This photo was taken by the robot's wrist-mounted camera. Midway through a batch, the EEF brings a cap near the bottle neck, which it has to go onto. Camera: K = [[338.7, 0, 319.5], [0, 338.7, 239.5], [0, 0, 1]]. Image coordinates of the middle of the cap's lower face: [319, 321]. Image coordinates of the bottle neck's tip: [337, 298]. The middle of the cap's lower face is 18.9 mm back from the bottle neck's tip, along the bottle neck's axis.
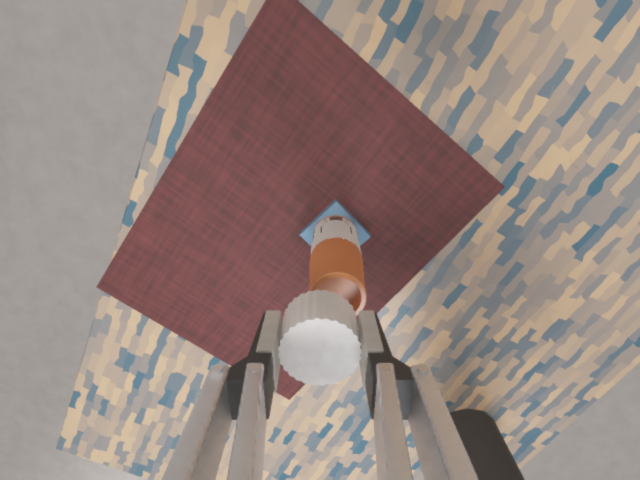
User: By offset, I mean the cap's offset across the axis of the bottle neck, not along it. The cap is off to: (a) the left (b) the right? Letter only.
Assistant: a
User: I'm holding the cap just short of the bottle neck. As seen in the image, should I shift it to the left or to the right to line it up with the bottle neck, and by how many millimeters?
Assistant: To the right, 10 mm
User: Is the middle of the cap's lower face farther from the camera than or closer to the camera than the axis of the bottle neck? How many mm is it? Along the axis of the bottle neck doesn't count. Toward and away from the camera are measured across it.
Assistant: 3 mm farther
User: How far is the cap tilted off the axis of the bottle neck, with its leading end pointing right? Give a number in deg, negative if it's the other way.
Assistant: -1.5
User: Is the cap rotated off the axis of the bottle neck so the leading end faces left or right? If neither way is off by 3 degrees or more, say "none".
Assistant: none
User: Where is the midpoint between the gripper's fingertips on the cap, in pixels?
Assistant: [320, 329]
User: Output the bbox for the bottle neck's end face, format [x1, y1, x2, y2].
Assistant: [309, 273, 365, 321]
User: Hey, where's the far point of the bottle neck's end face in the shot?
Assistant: [337, 321]
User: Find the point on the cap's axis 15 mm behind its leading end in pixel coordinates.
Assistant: [319, 338]
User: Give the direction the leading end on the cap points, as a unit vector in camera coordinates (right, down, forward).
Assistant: [0.00, -0.38, 0.93]
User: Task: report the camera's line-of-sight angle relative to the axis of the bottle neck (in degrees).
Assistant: 32.1
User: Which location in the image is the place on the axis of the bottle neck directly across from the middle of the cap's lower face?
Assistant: [338, 317]
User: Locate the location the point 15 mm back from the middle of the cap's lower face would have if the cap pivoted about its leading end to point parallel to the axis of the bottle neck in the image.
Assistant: [319, 338]
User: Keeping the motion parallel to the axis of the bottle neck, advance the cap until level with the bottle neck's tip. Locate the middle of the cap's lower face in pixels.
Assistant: [320, 302]
